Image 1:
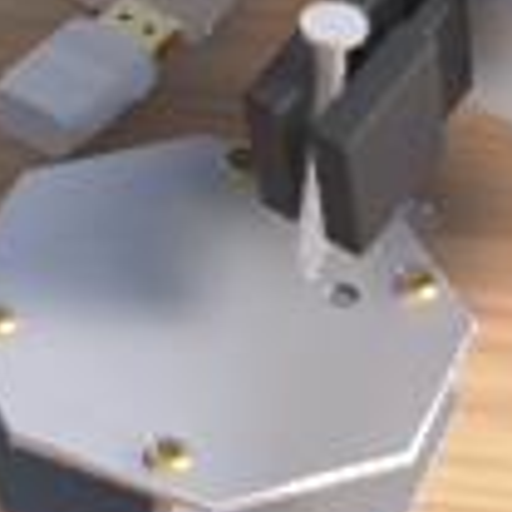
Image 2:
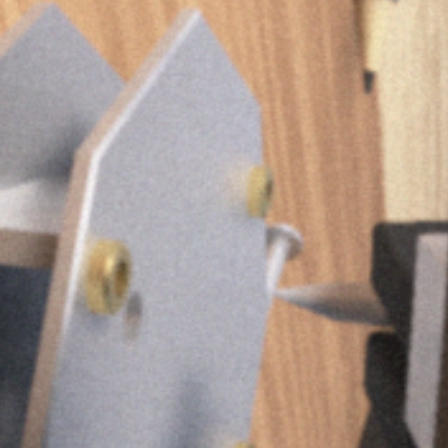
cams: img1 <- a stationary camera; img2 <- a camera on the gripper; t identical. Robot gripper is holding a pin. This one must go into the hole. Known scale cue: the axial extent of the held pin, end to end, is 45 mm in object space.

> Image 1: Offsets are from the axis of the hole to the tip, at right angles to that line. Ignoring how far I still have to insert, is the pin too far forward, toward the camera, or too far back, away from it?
It's too far forward.
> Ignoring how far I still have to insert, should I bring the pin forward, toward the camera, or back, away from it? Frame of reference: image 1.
I should bring it back.
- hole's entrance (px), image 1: [342, 295]
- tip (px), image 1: [308, 280]
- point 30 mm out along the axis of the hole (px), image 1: [367, 135]
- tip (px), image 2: [274, 293]
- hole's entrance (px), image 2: [132, 320]
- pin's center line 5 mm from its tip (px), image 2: [327, 299]
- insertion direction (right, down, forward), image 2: [-0.95, -0.06, 0.31]
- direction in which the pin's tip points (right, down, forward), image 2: [-0.96, -0.09, 0.28]
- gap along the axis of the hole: 10.3 mm
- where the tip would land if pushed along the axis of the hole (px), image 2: [169, 281]
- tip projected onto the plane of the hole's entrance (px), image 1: [300, 333]
